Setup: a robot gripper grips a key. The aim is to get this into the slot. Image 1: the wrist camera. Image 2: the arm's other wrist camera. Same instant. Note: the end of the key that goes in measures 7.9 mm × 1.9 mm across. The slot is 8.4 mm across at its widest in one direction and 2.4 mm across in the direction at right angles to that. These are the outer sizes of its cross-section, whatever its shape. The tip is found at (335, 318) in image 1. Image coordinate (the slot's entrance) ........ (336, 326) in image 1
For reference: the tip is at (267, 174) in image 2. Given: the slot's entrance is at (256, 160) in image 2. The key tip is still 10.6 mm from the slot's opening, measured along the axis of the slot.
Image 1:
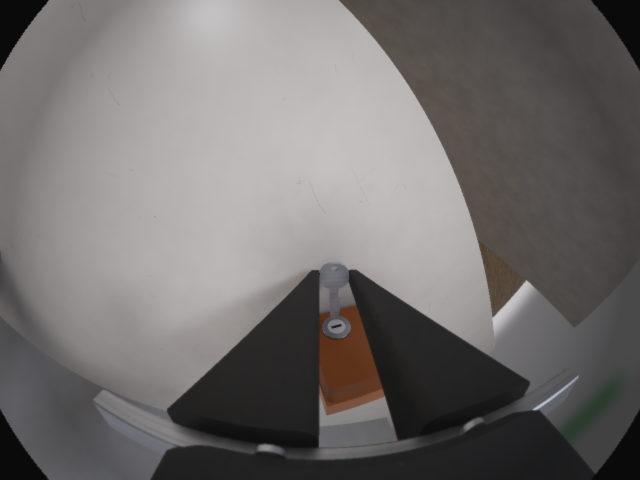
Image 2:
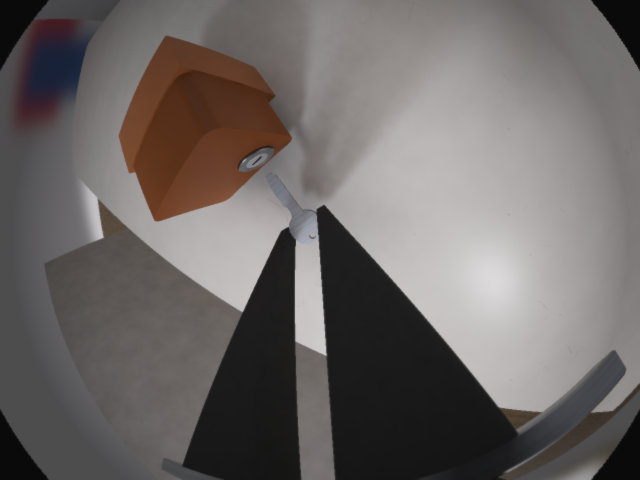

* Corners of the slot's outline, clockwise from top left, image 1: (330, 326), (341, 323), (342, 326), (331, 328)
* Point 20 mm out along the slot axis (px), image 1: (337, 310)
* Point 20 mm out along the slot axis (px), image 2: (274, 189)
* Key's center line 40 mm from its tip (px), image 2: (309, 230)
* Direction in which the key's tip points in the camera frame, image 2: [-0.58, -0.77, -0.26]
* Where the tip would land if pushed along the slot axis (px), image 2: (257, 159)
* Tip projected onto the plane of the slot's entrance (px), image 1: (335, 326)

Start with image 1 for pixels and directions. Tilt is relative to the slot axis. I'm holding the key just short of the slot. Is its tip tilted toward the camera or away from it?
Toward the camera.

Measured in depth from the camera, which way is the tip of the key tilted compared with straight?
Toward the camera

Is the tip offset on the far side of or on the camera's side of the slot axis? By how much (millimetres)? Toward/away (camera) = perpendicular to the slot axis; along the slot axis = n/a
Camera's side, 1 mm

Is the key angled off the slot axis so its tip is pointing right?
Yes

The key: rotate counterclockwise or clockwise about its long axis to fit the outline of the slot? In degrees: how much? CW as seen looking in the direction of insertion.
Hard to tell from this view: somewhere between 10° counterclockwise and 39° counterclockwise. A closer look or another angle would help.

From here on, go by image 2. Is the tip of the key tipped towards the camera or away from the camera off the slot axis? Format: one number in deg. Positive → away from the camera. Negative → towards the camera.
-10

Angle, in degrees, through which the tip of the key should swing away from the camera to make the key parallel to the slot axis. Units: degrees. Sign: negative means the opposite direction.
10

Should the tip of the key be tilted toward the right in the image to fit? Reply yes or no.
yes

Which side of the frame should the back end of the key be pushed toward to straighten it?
Left
